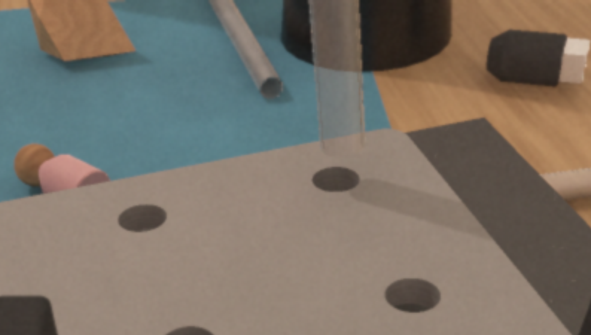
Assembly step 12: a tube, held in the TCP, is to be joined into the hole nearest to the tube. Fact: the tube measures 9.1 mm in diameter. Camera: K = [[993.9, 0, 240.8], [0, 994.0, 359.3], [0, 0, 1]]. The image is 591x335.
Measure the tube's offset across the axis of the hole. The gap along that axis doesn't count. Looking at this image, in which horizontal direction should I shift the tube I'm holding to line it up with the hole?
To the left.
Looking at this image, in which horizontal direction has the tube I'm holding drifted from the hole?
To the right.
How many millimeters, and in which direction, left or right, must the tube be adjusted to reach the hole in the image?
1 mm, left
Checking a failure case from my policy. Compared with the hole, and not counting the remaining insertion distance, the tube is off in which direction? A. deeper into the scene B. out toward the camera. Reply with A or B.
B
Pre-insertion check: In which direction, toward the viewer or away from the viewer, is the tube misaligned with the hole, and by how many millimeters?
Toward the viewer, 1 mm
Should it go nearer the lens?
No
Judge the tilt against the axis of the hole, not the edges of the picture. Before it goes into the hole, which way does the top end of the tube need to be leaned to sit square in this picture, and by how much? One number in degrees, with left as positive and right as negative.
-3.8°
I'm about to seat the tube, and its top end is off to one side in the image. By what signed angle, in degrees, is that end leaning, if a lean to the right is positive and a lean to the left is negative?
-3.8°
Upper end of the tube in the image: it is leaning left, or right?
left
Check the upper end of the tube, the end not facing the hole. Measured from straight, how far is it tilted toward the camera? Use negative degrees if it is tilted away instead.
-5.1°
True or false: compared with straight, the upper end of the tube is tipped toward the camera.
False
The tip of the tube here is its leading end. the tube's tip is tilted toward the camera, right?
yes
